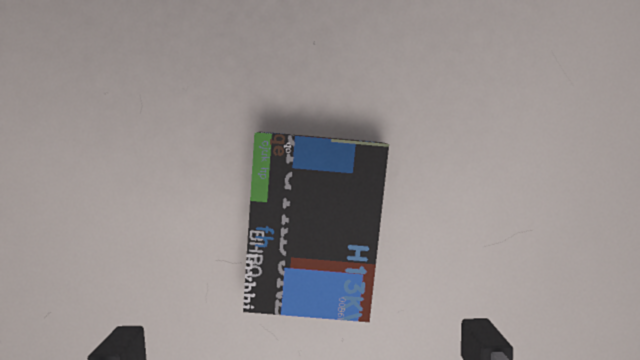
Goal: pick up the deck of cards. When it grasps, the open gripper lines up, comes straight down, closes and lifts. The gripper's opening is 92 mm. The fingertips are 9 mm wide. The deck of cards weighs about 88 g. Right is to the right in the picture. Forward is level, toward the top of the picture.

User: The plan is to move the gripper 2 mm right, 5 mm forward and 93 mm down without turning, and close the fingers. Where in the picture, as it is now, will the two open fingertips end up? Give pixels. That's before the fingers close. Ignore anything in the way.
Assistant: (225, 238) and (403, 234)

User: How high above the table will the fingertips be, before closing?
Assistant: 11 mm

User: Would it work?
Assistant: Yes.

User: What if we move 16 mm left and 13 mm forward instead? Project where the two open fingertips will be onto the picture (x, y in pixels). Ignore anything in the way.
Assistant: (86, 302) and (405, 295)
